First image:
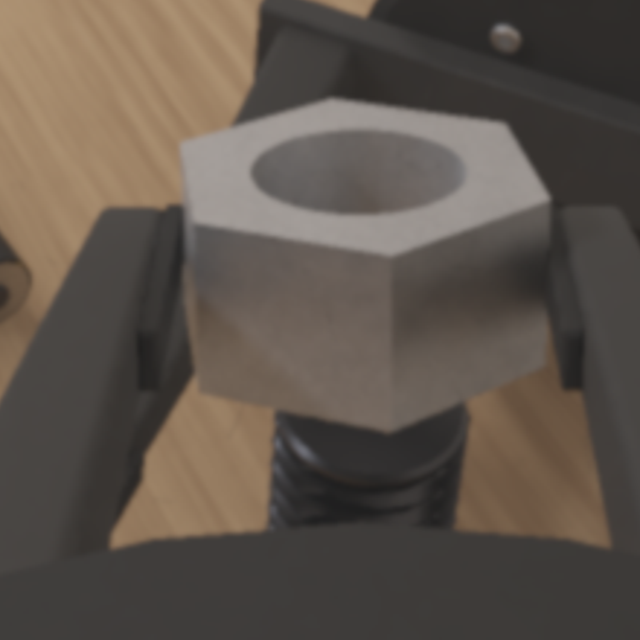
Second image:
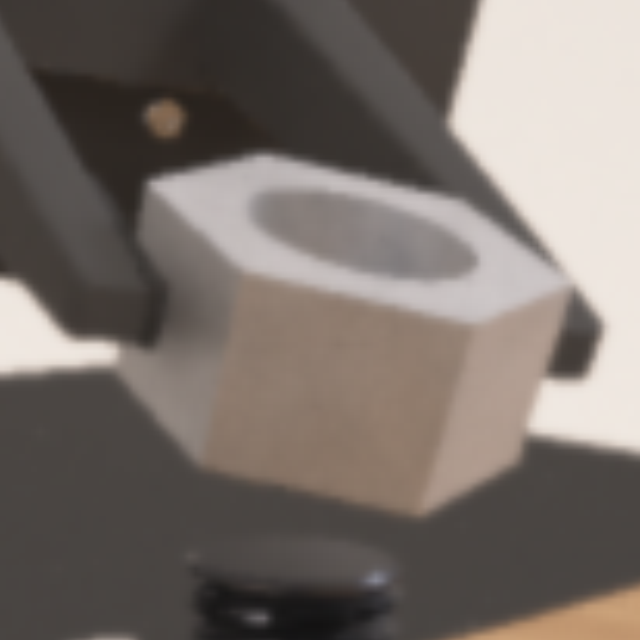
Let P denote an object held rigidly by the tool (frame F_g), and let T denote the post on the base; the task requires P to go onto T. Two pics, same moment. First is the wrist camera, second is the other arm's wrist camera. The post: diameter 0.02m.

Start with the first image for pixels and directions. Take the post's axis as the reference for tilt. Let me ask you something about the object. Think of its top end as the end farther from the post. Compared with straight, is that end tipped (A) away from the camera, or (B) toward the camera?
A

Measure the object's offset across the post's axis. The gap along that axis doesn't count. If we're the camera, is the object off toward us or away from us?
toward us

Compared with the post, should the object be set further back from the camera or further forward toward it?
Further back

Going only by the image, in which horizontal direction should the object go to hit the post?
Rightward

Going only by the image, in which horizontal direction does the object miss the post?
Leftward

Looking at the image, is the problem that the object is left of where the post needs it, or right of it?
It's left of it.

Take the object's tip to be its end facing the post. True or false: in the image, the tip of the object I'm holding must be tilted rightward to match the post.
False

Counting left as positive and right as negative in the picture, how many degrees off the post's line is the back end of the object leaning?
5.2°

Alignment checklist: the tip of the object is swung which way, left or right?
right
